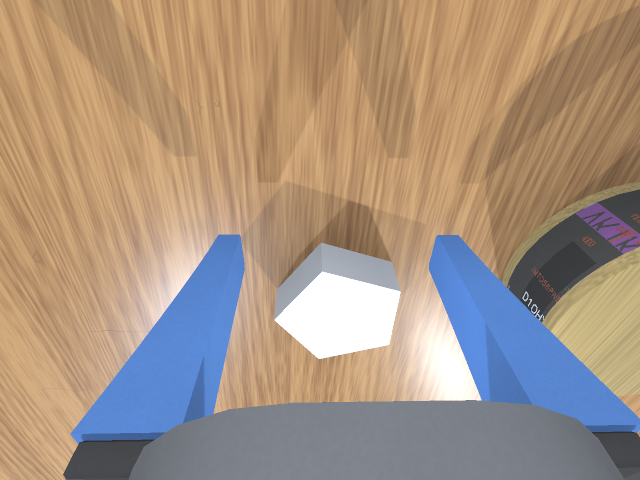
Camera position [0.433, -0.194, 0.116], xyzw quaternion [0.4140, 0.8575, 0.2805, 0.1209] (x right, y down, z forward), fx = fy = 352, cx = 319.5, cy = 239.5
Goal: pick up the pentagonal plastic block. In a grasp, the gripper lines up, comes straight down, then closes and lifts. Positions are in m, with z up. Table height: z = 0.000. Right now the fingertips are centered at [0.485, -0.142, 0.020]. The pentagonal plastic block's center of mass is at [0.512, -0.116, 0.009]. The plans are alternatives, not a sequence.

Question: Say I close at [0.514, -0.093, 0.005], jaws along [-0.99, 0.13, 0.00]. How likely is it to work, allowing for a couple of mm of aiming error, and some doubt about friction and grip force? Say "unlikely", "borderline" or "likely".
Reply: unlikely

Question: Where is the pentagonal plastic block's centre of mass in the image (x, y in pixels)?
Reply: [339, 303]

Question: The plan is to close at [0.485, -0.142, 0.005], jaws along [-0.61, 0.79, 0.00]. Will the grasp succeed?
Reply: No.

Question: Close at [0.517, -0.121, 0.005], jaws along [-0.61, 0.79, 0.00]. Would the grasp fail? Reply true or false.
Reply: false

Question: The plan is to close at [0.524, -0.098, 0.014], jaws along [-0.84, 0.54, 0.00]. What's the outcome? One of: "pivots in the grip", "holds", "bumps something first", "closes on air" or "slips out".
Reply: holds

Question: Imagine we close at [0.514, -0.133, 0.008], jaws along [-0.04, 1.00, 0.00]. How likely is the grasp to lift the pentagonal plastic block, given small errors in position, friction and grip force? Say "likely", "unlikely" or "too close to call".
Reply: unlikely

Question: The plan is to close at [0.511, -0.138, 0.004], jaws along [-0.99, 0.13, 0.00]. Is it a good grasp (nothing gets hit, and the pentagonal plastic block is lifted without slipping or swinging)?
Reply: Yes.

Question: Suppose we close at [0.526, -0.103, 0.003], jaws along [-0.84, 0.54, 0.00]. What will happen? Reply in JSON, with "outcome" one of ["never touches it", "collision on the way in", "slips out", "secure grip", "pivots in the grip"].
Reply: {"outcome": "secure grip"}

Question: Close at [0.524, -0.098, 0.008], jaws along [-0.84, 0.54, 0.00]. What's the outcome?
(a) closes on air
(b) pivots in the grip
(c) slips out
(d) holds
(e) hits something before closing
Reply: d

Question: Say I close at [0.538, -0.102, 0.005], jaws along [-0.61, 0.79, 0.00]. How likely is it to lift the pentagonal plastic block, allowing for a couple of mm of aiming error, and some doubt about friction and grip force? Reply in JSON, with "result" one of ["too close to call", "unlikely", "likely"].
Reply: {"result": "unlikely"}

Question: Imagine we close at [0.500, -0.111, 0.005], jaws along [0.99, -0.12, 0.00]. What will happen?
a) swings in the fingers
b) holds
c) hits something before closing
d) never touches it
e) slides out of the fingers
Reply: c

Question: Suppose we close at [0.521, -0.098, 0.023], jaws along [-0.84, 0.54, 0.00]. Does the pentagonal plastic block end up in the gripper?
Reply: No
